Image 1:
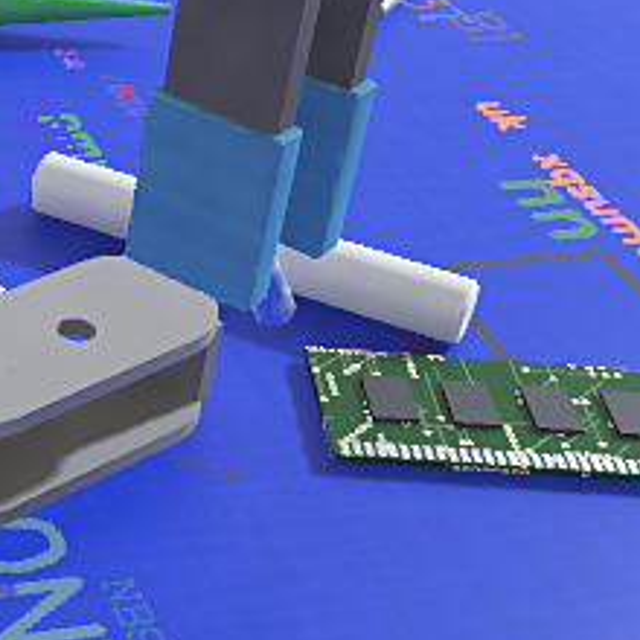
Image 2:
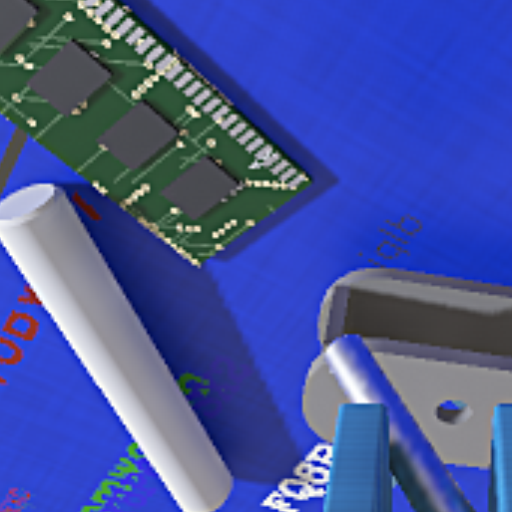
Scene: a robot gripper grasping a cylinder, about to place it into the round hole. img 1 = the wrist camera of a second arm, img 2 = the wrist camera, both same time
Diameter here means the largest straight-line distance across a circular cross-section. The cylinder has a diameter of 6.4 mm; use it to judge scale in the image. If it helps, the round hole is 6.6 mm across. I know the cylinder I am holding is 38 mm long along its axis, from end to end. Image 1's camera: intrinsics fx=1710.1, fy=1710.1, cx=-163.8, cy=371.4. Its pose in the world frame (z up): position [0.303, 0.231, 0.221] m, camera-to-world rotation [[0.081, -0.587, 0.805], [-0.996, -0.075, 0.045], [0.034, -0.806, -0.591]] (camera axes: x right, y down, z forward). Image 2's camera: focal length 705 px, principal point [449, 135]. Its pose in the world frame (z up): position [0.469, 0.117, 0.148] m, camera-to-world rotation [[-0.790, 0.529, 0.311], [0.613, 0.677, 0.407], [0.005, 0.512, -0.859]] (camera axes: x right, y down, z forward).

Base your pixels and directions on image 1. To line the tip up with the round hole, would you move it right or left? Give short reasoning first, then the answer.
Tip at [274, 310], round hole at [76, 329]
Gap along the axis ≈ 7.7 mm
Pushed straight in, it lands at [265, 349]
Its miss has a component of 190.0 px right
Scale that way ≈ 6.23 px/mm
Offset = 190.0 / 6.23 = 30.5 mm
Answer: left

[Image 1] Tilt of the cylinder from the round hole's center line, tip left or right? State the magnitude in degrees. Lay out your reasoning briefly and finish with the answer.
Tip at [274, 310]
10 mm back along its center line: [261, 276]
If it were straight, that would be at [286, 257]
The difference has a component of 22.1 px left
At about 6.59 px/mm, that's 22.1 / 6.59 = 3.4 mm
Its rear end leans asin(3.4 / 10) = 20° that way, so its tip points right
Answer: right, 20 deg

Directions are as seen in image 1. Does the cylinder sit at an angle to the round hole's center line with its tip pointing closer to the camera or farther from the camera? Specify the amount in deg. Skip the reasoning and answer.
farther, 27 deg
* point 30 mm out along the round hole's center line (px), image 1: [99, 169]
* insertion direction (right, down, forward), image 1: [-0.03, 0.81, 0.59]
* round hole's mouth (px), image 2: [453, 412]
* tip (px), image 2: [342, 348]
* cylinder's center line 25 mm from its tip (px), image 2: [426, 481]
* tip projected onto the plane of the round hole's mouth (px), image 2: [348, 312]

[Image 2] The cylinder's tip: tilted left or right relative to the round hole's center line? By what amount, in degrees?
left, 33 deg
